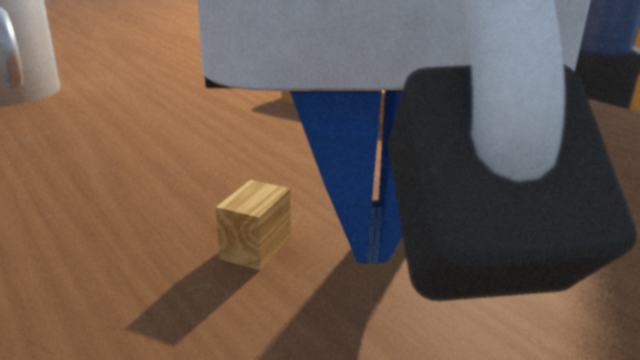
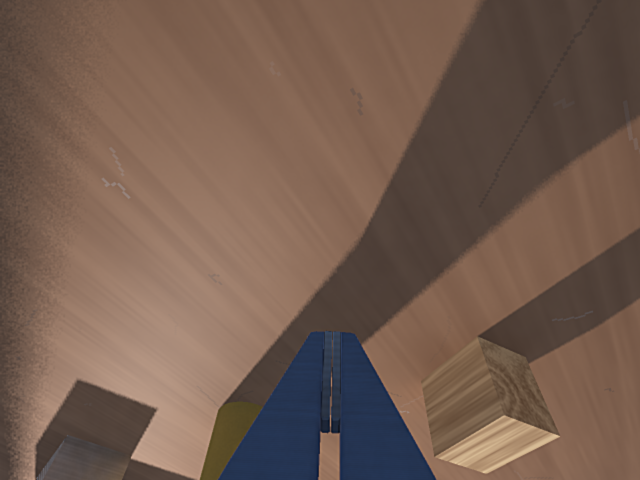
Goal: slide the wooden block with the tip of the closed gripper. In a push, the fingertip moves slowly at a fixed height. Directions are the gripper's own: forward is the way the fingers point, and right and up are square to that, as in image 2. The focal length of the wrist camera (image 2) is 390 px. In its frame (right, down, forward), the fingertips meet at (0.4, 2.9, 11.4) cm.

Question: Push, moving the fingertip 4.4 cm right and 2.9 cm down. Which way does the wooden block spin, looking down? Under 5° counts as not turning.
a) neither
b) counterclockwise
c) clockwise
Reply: b

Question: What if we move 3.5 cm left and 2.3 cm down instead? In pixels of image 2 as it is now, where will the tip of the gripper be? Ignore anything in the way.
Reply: (226, 378)
